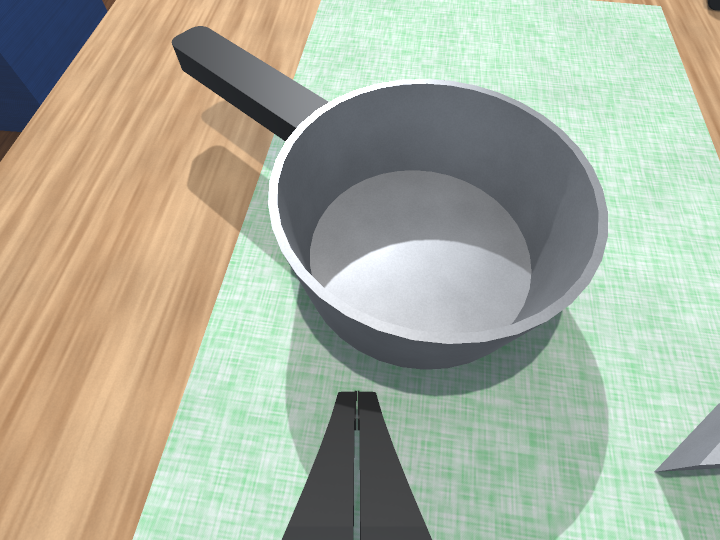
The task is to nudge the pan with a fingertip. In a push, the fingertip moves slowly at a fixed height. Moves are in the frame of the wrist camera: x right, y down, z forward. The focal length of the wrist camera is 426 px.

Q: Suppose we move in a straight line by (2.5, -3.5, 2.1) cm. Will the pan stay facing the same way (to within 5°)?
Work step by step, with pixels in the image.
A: The push goes from (357, 396) to (417, 296).
In the image, it goes mostly up.
The center of mass is at (412, 225).
The push's line passes right of the center of mass.
Pushing up, right of the center of mass, turns it counterclockwise.
Answer: No.

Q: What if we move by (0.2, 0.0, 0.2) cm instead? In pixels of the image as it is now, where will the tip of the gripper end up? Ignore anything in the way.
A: (363, 394)

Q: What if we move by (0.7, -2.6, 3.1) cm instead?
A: (372, 315)

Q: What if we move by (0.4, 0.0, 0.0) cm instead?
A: (369, 396)

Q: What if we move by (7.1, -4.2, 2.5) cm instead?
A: (523, 280)
